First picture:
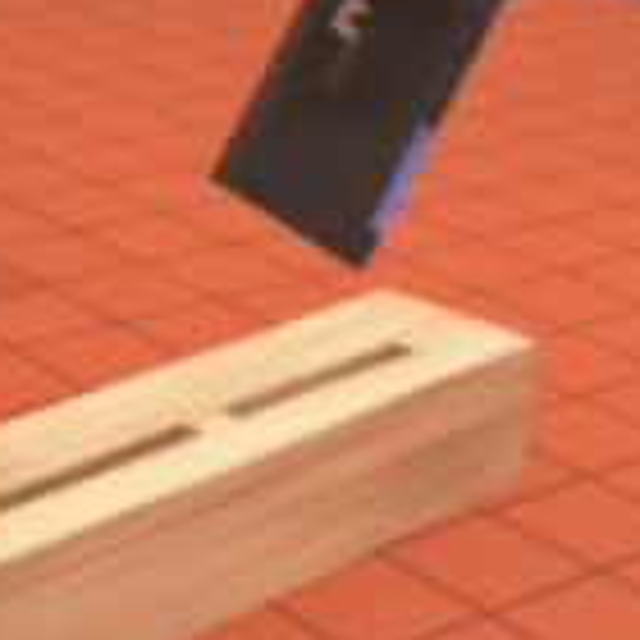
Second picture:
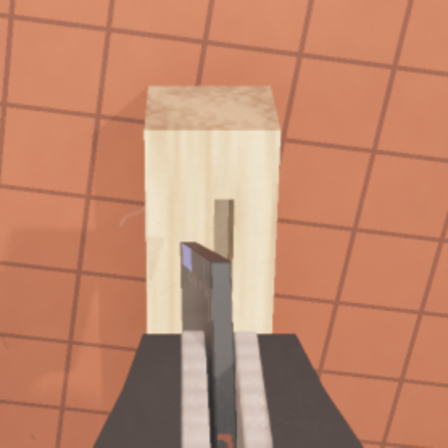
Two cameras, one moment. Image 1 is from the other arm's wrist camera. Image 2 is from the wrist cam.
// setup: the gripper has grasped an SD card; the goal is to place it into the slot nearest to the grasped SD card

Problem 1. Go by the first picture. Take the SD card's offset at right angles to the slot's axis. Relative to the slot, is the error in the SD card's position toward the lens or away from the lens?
Away from the lens
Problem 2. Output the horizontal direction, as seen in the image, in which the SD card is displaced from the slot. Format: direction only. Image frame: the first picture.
left
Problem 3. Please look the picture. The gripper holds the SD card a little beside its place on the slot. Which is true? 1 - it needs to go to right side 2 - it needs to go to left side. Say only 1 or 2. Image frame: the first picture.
1
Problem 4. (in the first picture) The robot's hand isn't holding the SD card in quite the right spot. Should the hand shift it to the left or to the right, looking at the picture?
It should shift it to the right.
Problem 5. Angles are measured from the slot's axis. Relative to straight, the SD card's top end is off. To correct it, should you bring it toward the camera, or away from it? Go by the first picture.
toward
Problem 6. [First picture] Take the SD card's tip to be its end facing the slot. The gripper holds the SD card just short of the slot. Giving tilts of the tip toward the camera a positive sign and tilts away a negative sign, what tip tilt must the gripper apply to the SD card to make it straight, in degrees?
-22.2°
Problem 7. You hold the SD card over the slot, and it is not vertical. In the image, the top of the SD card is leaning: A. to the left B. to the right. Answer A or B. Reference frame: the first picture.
B
